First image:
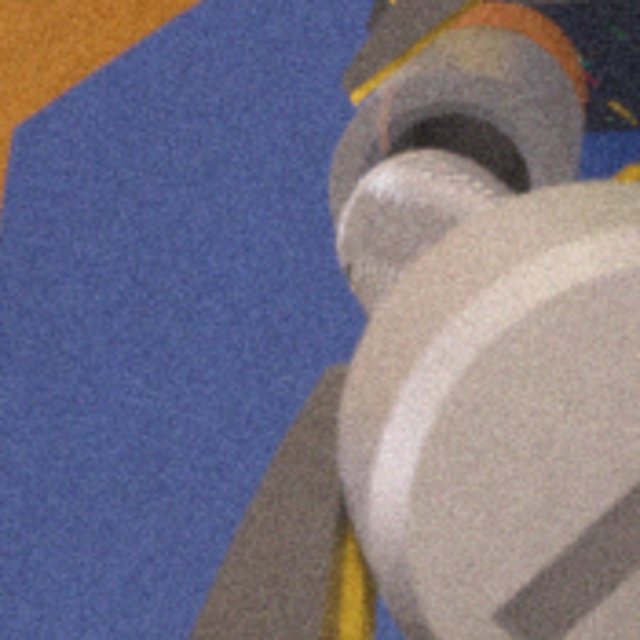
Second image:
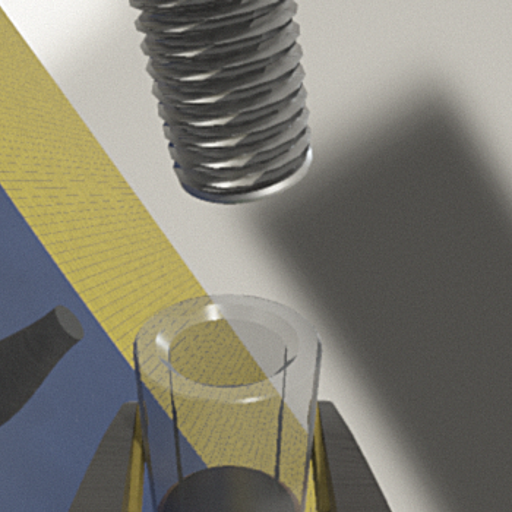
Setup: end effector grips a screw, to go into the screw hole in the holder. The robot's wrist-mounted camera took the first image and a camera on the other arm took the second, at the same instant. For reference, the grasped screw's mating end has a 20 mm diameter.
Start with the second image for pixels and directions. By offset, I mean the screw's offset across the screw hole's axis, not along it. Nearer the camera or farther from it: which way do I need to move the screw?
Farther from it.

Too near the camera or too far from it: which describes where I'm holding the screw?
Too near the camera.

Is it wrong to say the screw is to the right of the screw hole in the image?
No

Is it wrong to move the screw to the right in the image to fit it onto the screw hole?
Yes

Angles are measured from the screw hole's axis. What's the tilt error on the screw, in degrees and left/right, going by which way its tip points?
11° right

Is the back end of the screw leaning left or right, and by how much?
Left, 11°

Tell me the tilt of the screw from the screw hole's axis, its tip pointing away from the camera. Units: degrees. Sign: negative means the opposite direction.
14

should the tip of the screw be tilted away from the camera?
no
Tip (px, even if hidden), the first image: [423, 236]
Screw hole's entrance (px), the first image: [451, 194]
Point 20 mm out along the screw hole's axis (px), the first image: [435, 234]
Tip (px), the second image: [245, 166]
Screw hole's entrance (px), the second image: [227, 340]
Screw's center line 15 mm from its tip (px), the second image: [227, 74]
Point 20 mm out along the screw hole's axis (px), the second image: [228, 233]
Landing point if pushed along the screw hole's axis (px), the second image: [240, 346]
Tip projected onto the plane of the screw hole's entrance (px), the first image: [451, 173]
